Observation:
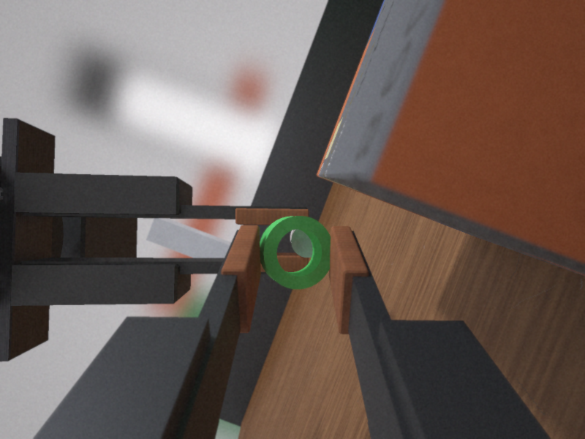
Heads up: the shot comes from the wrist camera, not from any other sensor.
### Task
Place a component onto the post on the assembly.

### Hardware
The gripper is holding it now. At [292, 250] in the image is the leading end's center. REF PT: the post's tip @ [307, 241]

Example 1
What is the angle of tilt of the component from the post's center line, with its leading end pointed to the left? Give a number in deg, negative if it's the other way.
+18
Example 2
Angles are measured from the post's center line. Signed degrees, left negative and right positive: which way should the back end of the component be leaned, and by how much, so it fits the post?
-18°
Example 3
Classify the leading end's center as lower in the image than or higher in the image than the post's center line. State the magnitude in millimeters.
3.1 mm lower
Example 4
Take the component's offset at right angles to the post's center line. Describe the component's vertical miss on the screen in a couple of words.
Too far down
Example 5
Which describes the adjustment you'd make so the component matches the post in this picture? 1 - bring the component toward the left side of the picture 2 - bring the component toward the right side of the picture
2
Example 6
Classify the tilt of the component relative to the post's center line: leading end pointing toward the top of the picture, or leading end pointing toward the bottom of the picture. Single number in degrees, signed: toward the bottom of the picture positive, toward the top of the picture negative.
-1
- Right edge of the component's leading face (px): [323, 249]
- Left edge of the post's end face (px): [291, 241]
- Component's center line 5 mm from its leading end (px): [296, 251]
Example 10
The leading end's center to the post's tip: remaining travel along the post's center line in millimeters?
Unclear from nearly end-on: probably 0 to 14 mm. A side view would settle it.
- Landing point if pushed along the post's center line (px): [292, 248]
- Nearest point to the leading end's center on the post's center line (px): [307, 242]
